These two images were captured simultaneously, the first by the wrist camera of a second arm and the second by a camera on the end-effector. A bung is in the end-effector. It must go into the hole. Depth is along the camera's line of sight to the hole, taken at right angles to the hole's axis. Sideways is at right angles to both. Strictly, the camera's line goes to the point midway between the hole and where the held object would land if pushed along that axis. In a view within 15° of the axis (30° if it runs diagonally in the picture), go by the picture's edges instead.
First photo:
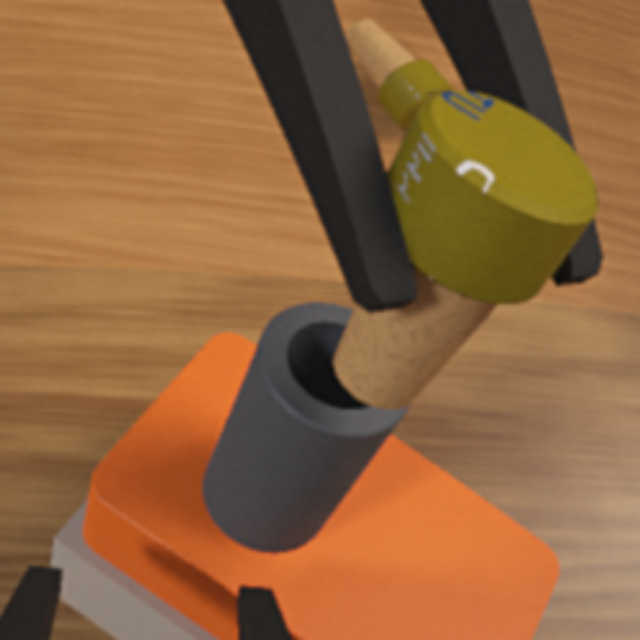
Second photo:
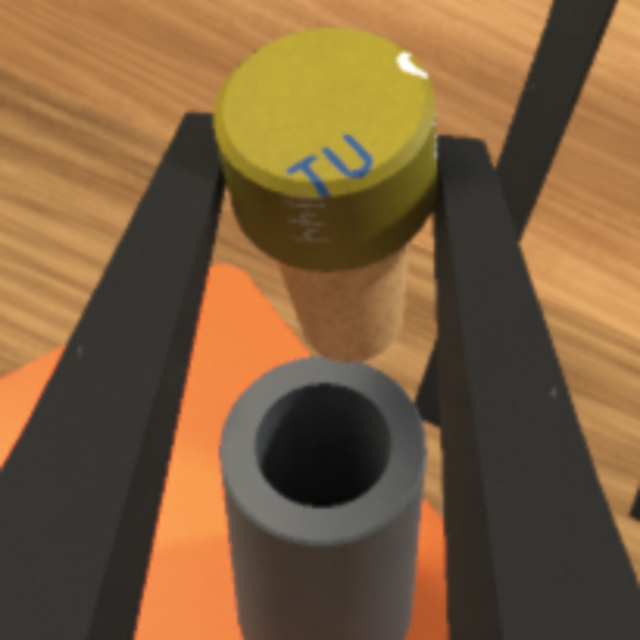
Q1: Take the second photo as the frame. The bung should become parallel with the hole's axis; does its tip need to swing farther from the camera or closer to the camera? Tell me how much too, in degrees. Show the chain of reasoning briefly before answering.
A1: If it were straight, the bung would be seen about 35° from end-on
It's seen about 32° from end-on
Its tail end leans 35 - 32 = 3° closer to the camera, so its tip points farther from the camera
Answer: Closer, 3 degrees
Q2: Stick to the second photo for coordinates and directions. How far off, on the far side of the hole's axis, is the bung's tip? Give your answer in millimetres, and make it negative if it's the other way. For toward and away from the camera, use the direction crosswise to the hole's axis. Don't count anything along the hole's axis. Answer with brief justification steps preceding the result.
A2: The second photo: tip at [351, 317], hole at [323, 443]
The first photo: tip at [376, 373], hole at [338, 364]
Let g be the gap along the axis, d the offset away from the second photo's camera, and s the offset to the right in the second photo
s ≈ 3.3 mm
In the second photo it looks 13.9 mm out along the axis: 0.5 g + 0.87 d - 0.02 s = 13.9
In the first photo it looks 1.4 mm out along the axis: 0.67 g - 0.49 d - 0.56 s = 1.4
Solving: g = 11.7 mm, d = 9.3 mm
Answer: 9.3
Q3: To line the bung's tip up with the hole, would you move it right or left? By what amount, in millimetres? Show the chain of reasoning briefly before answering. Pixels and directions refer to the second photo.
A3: Tip at [351, 317], hole at [323, 443]
Gap along the axis ≈ 11.8 mm
Pushed straight in, it lands at [350, 374]
Its miss has a component of 27.3 px right
Scale that way ≈ 8.31 px/mm
Offset = 27.3 / 8.31 = 3.3 mm
Answer: Left, 3.3 mm
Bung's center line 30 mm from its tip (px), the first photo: [481, 203]
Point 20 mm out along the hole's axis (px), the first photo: [387, 276]
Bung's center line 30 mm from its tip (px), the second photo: [330, 154]
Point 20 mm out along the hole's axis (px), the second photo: [322, 344]
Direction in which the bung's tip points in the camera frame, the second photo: [0.06, 0.70, 0.71]
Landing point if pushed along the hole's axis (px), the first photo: [347, 420]
